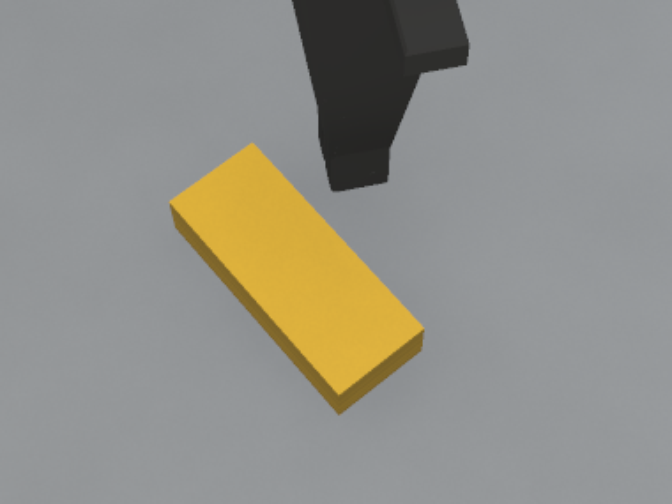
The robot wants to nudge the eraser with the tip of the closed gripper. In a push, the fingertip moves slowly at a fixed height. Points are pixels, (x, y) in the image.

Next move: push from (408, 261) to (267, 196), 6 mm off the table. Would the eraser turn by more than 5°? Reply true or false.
true
